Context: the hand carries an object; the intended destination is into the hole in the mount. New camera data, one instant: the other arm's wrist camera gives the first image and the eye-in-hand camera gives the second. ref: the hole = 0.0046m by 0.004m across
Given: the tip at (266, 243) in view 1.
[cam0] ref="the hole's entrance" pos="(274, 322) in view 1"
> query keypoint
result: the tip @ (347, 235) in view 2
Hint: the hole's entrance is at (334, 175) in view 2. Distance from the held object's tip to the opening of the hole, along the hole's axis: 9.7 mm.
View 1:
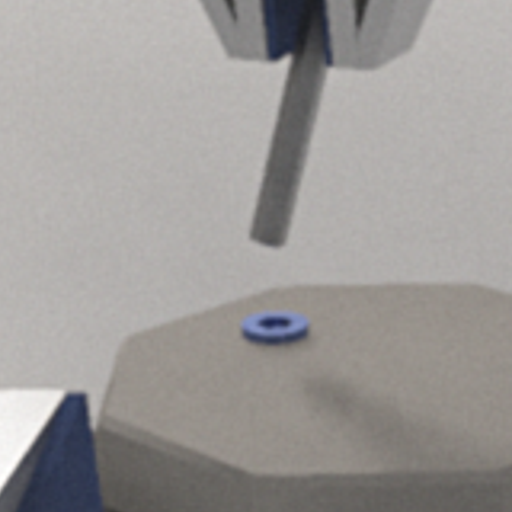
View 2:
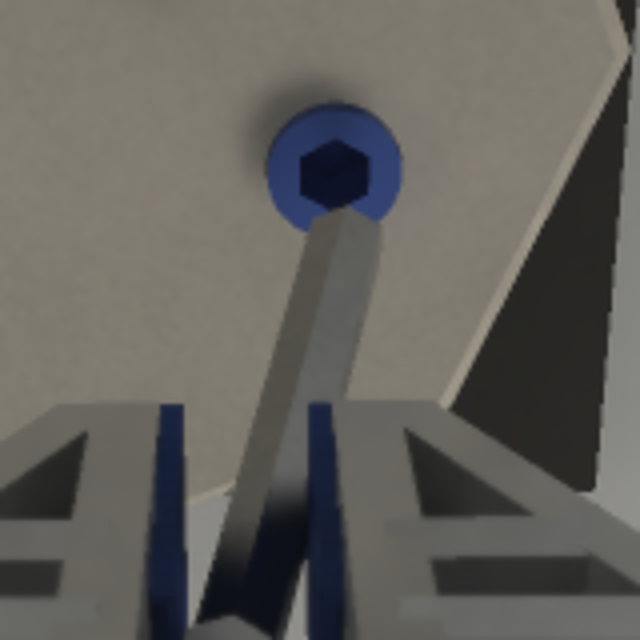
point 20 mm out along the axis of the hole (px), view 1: (266, 154)
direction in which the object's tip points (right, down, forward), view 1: [-0.26, 0.92, 0.28]
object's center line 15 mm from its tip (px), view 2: (298, 415)
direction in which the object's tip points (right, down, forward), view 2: [0.21, -0.70, 0.69]
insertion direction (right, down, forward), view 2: [0.02, -0.52, 0.85]
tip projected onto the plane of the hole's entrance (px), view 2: (340, 168)
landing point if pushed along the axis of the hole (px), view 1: (270, 323)
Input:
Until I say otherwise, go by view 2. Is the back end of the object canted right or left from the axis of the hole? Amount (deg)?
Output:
13° left
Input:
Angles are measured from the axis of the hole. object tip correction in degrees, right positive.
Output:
-13
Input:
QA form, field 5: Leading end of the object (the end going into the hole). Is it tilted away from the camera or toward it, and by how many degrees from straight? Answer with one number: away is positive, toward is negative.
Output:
-12°
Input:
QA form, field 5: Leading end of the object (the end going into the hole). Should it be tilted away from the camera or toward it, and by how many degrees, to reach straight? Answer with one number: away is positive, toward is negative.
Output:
12°
